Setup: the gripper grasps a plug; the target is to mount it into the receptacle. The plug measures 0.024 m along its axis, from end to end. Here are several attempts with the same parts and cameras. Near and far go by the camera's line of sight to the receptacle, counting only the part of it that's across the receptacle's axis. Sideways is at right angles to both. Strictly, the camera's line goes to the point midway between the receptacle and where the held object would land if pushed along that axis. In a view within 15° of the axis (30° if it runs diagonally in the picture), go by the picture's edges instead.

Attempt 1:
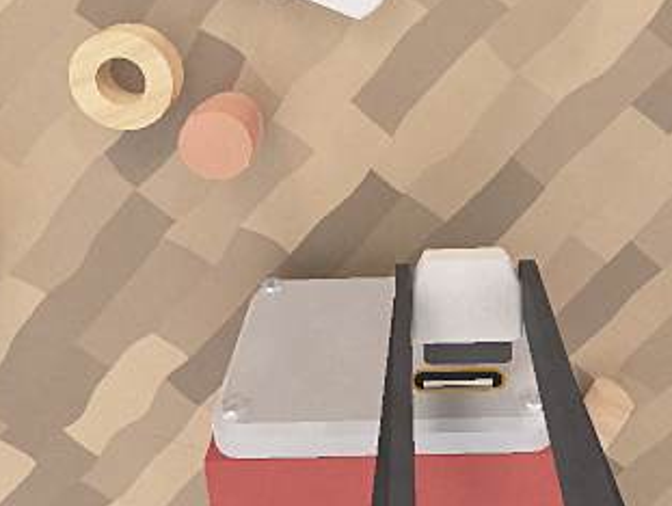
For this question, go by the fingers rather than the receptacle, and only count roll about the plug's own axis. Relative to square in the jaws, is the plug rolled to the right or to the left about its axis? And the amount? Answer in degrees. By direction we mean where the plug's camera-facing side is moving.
0°

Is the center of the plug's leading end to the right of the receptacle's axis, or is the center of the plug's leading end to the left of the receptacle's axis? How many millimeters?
2.2 mm right

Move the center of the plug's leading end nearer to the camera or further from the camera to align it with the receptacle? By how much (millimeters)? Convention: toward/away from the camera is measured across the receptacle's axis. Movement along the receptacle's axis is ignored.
1.1 mm further

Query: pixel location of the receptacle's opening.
(457, 379)

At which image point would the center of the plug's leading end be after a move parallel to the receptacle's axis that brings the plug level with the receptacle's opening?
(468, 384)

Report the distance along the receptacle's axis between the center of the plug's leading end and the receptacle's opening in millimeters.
6.8 mm

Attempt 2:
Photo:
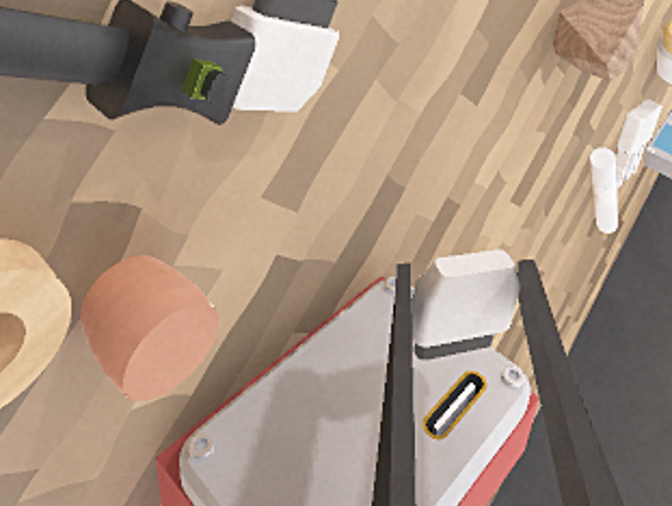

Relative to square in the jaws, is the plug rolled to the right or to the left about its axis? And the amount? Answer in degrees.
22° right

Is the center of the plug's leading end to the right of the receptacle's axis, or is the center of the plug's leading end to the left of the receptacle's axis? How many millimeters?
3.1 mm left

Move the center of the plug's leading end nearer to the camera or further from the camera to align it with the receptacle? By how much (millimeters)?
2.1 mm further

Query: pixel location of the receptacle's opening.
(455, 403)

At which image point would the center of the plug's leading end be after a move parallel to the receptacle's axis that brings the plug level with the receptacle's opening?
(441, 407)

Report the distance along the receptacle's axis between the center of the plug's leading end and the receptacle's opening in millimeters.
21.7 mm

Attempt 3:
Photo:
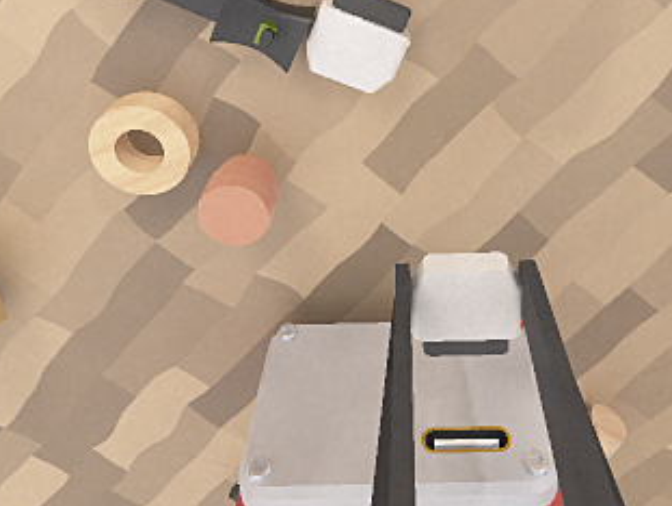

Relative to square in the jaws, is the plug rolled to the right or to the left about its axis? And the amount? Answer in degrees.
0°

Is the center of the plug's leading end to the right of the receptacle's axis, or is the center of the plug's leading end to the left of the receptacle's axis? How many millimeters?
0.0 mm

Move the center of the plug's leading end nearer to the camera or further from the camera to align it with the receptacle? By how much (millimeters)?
0.0 mm

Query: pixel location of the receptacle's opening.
(466, 439)

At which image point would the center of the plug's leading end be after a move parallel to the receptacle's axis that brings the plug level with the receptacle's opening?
(466, 439)

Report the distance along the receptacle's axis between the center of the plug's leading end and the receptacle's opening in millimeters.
28.5 mm

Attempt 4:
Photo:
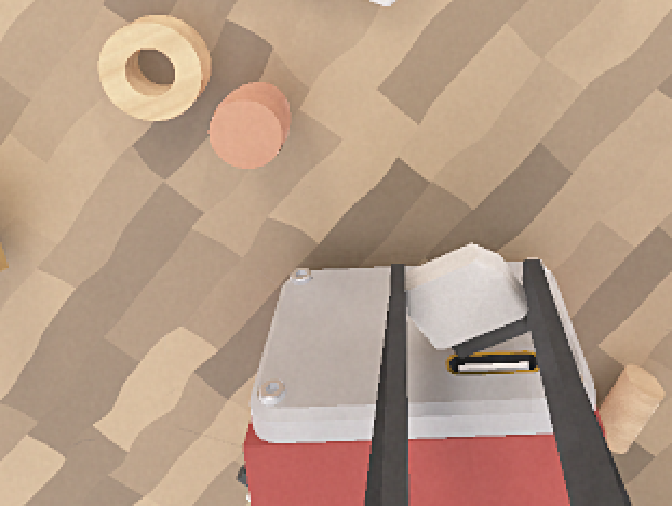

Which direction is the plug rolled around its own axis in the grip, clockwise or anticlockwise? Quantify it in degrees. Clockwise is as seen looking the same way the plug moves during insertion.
4° clockwise

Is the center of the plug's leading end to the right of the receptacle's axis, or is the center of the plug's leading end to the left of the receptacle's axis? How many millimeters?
0.3 mm right

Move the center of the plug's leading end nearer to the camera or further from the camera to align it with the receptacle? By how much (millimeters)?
2.3 mm nearer

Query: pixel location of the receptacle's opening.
(493, 362)

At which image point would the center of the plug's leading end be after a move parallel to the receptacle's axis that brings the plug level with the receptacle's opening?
(494, 355)

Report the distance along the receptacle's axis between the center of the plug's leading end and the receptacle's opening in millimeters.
4.8 mm

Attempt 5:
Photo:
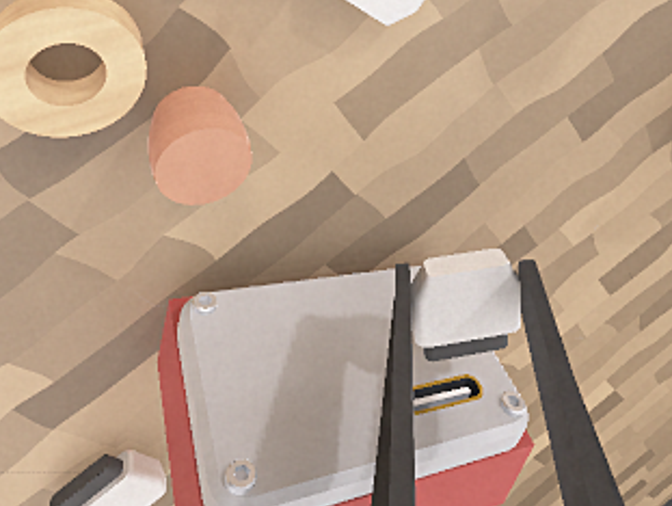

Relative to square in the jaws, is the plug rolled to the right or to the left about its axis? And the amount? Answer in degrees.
11° right

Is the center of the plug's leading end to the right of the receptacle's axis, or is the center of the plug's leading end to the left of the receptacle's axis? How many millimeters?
0.7 mm right

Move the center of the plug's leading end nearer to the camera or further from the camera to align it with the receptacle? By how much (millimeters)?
2.6 mm nearer

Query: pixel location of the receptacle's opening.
(442, 393)

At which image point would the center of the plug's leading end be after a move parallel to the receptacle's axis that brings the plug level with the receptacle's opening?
(449, 387)

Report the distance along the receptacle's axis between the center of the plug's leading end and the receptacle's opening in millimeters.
12.9 mm

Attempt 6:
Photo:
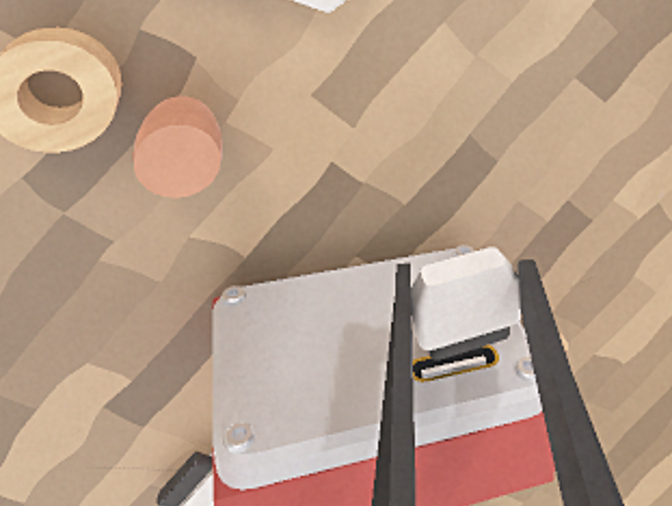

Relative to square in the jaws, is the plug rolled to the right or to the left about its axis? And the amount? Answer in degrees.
14° right

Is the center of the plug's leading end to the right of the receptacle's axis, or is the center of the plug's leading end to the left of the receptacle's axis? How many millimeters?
3.3 mm right

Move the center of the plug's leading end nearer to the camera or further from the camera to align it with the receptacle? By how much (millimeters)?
1.3 mm nearer

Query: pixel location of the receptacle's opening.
(454, 362)

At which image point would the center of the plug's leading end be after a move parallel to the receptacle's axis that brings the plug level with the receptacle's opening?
(468, 359)

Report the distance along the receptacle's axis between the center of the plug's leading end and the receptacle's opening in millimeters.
5.3 mm

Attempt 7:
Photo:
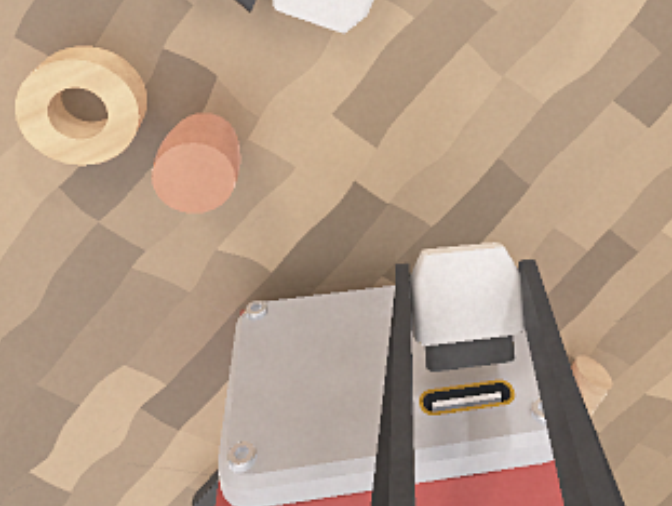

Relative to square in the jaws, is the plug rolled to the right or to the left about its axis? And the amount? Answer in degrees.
11° right

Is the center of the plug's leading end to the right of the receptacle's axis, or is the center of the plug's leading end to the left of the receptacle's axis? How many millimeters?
0.9 mm right

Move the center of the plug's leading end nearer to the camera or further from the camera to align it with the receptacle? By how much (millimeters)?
2.0 mm further

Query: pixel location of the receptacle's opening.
(467, 397)

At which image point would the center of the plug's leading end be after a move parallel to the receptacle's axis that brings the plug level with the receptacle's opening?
(470, 405)

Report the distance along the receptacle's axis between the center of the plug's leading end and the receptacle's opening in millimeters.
12.0 mm
